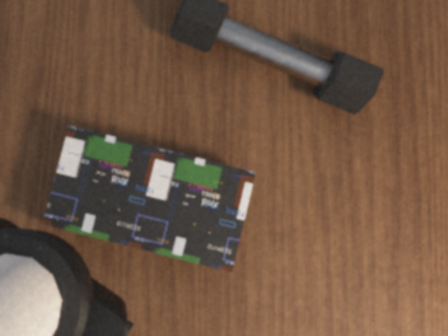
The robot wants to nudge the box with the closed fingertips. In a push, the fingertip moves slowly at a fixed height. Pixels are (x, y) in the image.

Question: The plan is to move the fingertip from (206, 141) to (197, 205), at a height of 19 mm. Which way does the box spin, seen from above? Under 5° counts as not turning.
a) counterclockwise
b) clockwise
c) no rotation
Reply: b
